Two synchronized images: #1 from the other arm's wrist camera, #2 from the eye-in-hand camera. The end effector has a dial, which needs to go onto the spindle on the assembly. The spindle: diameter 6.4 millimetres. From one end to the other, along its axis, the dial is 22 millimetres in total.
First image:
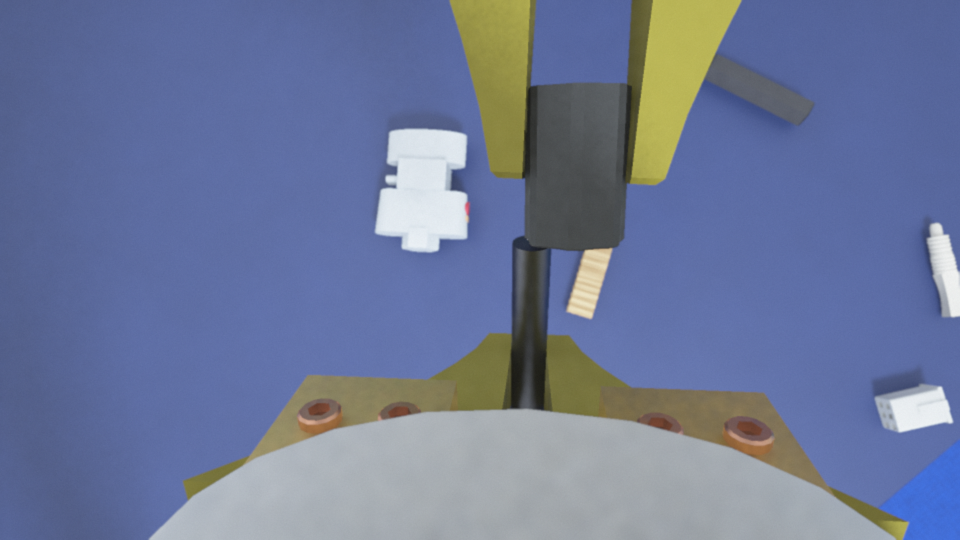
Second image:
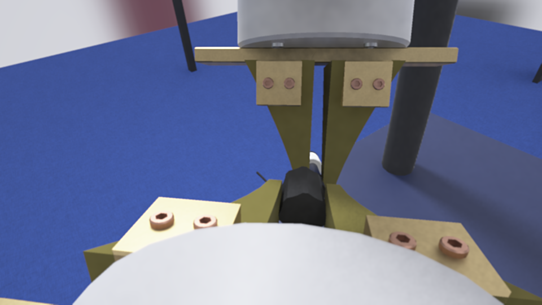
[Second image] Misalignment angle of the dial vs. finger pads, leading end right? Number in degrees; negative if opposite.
-2.8

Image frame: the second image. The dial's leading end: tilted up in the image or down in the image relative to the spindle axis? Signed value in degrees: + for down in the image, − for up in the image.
-13.3

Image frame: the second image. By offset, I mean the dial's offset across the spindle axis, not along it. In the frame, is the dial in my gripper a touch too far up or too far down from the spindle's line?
up

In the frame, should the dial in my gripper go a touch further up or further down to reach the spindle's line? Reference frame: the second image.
down

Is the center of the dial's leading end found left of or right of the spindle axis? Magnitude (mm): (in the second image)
Left, 6 mm

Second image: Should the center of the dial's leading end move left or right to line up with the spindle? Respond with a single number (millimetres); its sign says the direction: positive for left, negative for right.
-6
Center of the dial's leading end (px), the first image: (573, 241)
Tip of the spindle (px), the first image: (532, 242)
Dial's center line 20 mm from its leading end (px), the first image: (577, 105)
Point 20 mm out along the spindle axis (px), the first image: (535, 116)
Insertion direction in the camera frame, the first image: [0.02, 0.88, 0.47]
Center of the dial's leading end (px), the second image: (301, 184)
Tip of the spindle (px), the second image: (318, 192)
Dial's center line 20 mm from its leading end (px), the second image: (302, 211)
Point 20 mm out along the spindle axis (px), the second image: (321, 206)
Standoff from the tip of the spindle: 2 mm
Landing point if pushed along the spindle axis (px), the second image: (301, 183)
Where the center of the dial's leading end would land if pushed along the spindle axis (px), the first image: (572, 251)

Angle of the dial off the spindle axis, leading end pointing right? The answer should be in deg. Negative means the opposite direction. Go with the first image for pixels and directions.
1.7
